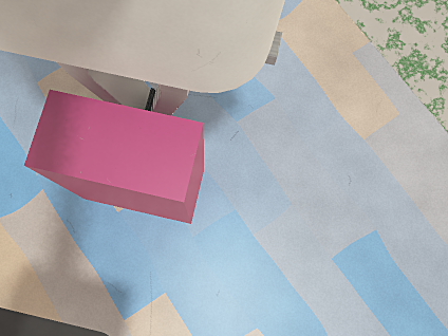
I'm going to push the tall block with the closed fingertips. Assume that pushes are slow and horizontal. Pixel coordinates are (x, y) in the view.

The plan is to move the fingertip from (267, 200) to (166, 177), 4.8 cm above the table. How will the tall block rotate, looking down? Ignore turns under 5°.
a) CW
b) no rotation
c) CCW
b
